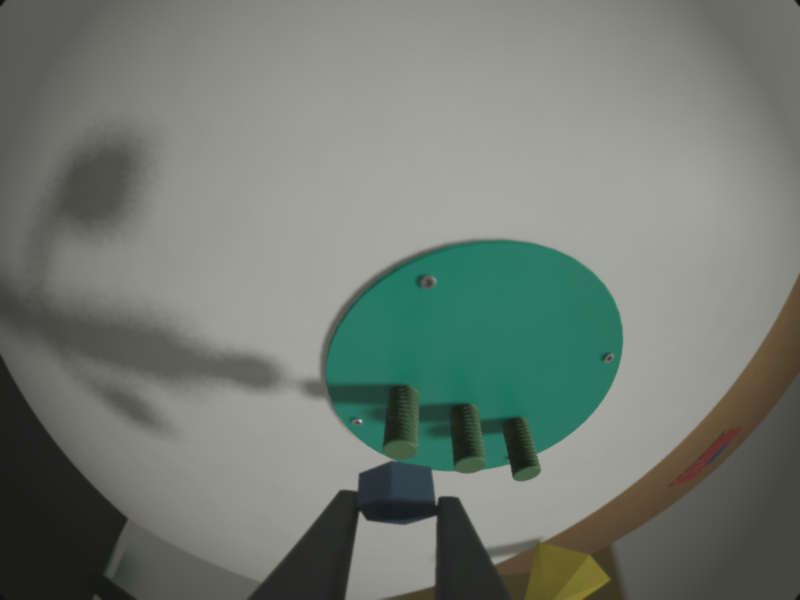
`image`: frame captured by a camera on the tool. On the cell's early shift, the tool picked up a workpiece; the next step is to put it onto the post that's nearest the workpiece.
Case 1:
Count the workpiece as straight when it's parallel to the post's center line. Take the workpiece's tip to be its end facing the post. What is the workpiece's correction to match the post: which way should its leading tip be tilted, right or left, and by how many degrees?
Right, 5 degrees
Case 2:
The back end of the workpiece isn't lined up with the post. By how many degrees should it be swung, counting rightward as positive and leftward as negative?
-5°
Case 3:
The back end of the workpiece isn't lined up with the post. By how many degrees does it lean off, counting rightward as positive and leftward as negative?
+5°
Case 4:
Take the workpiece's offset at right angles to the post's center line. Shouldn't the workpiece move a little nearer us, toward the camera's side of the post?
No
